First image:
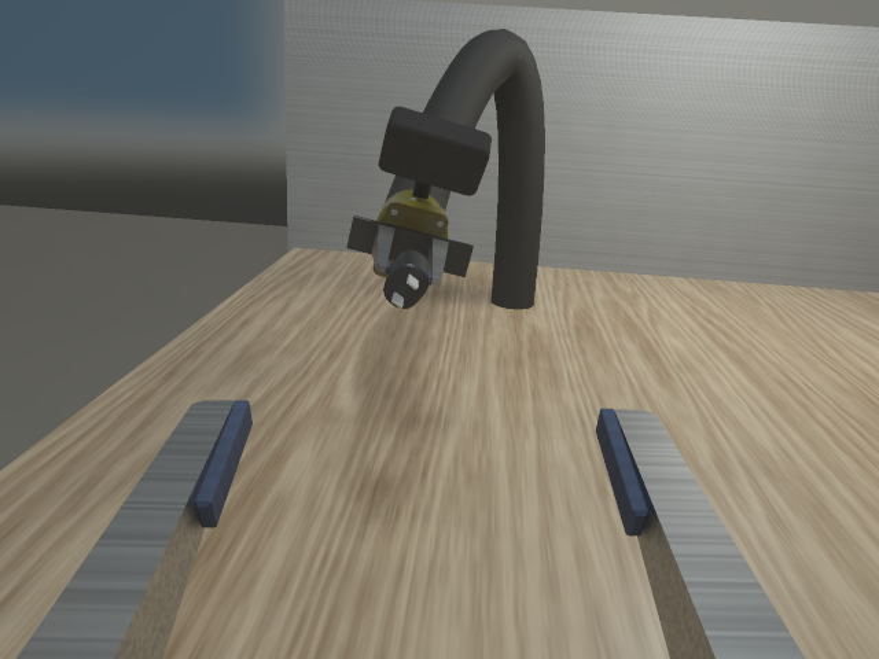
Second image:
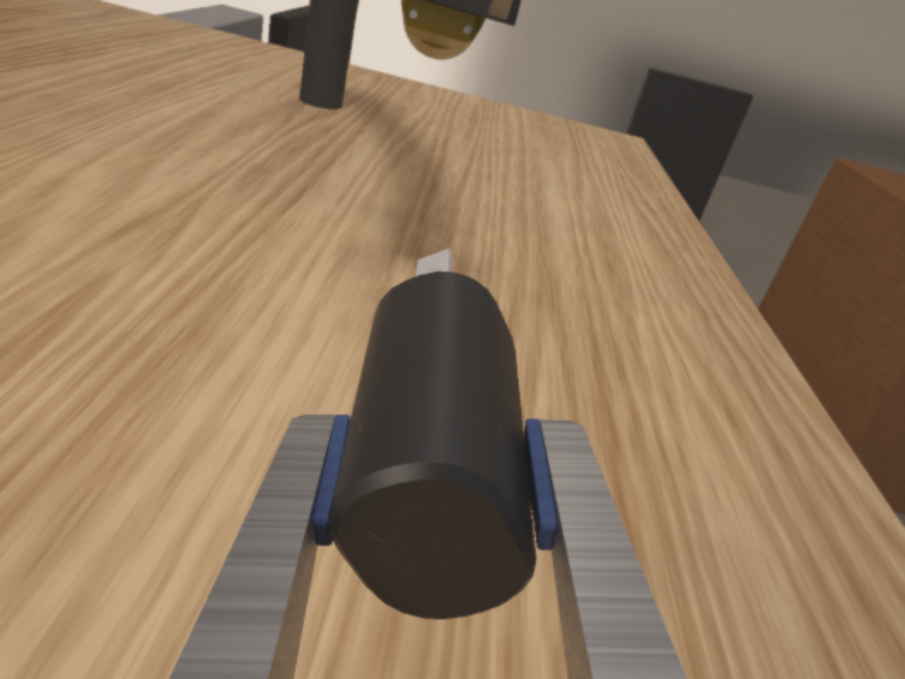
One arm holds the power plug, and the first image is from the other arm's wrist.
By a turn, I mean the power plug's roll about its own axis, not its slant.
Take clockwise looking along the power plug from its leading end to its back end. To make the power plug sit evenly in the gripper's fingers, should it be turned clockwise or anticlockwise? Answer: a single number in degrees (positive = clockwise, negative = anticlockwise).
-25
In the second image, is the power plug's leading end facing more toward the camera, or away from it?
away
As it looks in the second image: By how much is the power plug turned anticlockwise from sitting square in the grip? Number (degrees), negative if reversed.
+25
